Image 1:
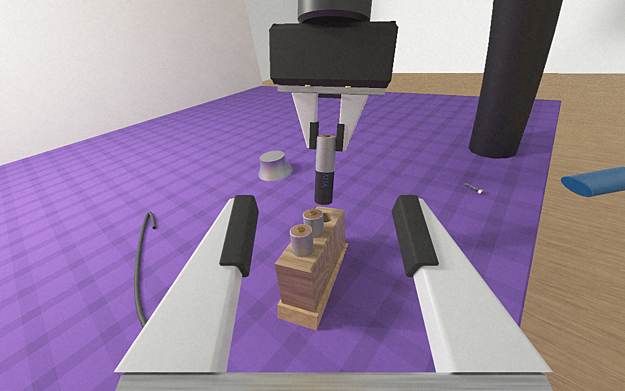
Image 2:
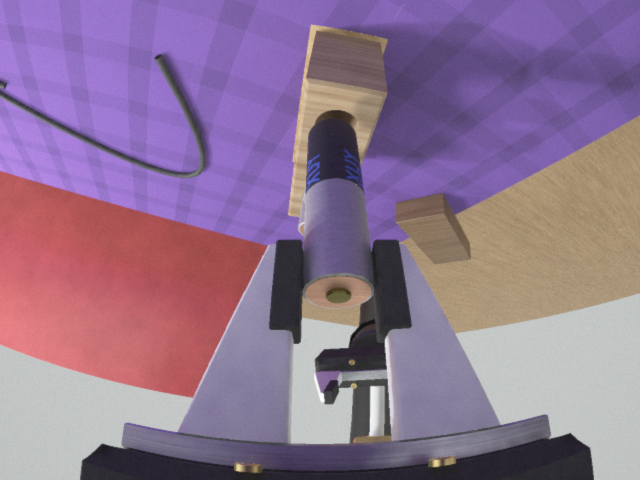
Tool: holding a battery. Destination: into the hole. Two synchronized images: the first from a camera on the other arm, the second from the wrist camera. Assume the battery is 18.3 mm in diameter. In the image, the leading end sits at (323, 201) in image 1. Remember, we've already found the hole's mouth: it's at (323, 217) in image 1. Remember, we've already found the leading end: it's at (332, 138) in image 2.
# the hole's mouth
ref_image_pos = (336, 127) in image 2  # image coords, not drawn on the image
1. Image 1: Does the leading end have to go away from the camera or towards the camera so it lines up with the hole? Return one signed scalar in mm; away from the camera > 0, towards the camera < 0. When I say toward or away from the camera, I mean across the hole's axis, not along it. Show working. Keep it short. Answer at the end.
Image 1: leading end at (323, 201), hole at (323, 217)
Image 2: leading end at (332, 138), hole at (336, 127)
Let g be the gap along the axis, d the offset away from image 1's camera, and s the offset to the right in image 1
s ≈ 0.3 mm
In image 1 it looks 16.0 mm out along the axis: 0.84 g + 0.54 d = 16.0
In image 2 it looks 4.4 mm out along the axis: 0.65 g - 0.74 d - 0.18 s = 4.4
Solving: g = 14.6 mm, d = 6.8 mm
Final answer: -6.8
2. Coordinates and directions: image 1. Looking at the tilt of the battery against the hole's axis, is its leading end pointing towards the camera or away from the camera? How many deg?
towards, 6°
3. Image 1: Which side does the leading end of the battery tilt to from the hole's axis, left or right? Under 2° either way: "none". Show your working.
Leading end at (323, 201)
50 mm back along its center line: (326, 152)
If it were straight, that would be at (320, 154)
The difference has a component of 5.6 px right
At about 1.07 px/mm, that's 5.6 / 1.07 = 5.2 mm
Its tail end leans asin(5.2 / 50) = 6° that way, so its leading end points left
Final answer: left
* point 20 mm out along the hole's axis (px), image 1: (322, 200)
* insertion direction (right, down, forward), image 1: [0.07, 0.89, 0.46]
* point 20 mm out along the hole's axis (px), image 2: (334, 160)
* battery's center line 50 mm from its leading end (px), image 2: (336, 245)
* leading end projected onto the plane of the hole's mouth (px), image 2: (334, 114)
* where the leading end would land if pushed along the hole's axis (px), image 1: (324, 213)
